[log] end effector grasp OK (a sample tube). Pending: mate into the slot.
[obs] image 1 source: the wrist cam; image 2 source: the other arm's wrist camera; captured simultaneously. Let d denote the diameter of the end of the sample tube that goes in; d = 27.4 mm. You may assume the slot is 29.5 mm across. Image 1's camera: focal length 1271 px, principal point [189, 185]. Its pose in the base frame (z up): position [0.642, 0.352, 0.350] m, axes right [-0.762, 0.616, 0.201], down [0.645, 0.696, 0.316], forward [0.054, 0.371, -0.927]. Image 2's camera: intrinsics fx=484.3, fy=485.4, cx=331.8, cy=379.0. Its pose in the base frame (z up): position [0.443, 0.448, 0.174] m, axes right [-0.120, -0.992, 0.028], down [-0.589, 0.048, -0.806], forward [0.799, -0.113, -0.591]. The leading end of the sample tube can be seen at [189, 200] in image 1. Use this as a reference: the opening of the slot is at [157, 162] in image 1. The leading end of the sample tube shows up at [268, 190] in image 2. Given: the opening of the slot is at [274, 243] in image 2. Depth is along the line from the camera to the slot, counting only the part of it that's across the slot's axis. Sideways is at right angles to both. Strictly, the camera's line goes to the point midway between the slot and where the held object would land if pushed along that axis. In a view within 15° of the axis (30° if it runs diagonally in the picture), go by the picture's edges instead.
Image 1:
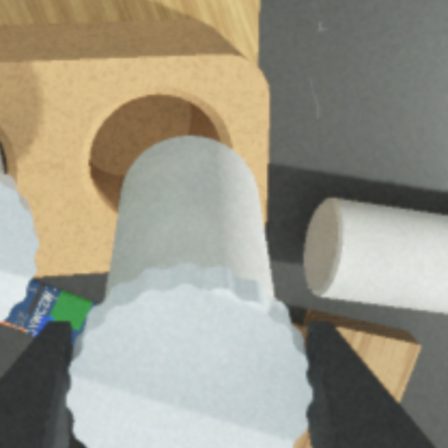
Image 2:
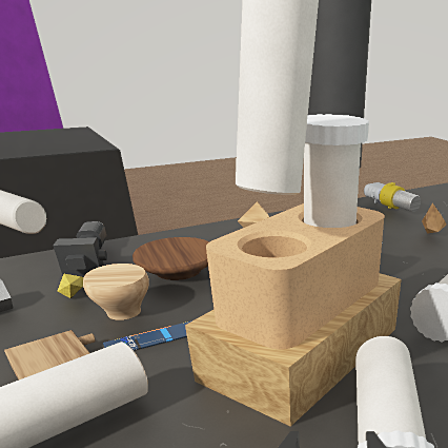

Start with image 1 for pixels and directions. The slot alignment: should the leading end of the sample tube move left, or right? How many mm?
1.6 mm left

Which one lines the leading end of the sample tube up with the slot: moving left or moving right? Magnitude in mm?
1.6 mm left

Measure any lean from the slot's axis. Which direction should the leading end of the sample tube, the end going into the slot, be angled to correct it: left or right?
left

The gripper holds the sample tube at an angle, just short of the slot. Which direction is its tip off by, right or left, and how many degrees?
Right, 10 degrees

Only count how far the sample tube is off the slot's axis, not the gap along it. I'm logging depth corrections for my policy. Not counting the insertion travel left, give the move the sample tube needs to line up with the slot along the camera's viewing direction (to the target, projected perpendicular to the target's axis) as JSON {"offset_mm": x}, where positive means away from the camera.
{"offset_mm": -1.5}

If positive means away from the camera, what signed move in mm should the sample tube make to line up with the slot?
-1.5 mm
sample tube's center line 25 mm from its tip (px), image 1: [189, 247]
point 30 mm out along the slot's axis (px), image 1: [185, 209]
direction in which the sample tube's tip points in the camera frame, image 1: [0.00, -0.33, 0.94]
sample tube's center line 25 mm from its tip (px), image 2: [272, 123]
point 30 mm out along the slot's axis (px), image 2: [271, 173]
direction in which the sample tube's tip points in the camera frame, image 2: [-0.13, 0.89, 0.44]
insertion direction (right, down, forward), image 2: [-0.03, 0.81, 0.59]
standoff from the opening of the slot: 23.6 mm
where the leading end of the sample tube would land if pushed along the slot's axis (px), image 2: [270, 244]
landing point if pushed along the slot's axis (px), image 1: [167, 164]

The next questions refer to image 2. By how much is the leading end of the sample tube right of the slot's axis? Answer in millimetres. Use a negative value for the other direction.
-1.7

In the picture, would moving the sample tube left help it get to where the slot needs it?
No

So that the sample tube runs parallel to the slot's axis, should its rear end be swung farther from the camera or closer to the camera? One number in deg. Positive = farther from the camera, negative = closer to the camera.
-9
